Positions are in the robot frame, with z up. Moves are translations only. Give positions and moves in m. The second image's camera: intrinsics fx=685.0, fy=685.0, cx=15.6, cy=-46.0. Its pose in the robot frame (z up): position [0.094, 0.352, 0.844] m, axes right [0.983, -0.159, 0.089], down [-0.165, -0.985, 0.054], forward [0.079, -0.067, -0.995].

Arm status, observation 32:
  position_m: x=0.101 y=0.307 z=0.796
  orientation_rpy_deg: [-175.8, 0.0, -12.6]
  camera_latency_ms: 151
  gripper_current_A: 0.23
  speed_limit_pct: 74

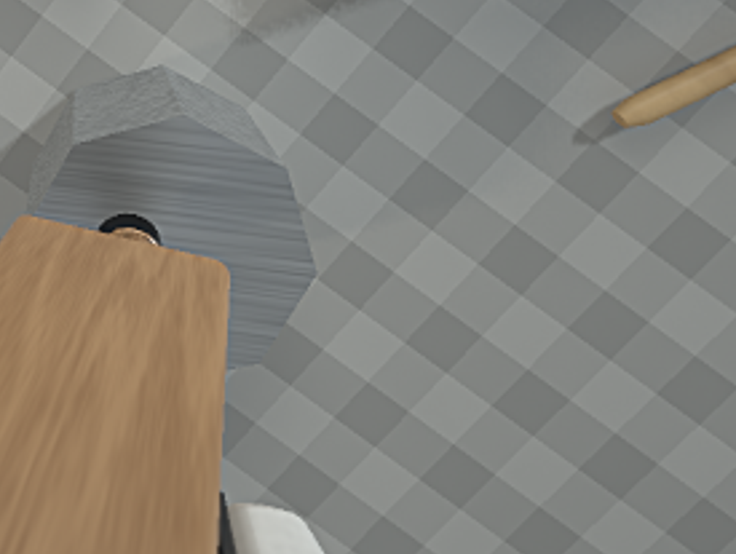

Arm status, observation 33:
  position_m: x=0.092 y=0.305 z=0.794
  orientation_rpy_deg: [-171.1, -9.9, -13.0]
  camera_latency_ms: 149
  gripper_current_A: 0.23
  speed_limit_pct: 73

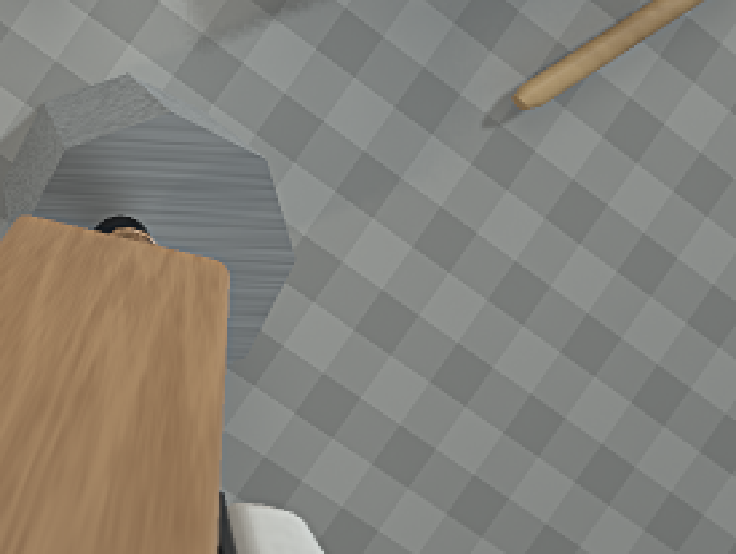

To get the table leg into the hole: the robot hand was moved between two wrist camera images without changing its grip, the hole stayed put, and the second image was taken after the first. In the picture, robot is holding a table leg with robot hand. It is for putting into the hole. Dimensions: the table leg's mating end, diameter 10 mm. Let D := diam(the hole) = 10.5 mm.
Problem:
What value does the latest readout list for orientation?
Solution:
[-171.1, -9.9, -13.0]
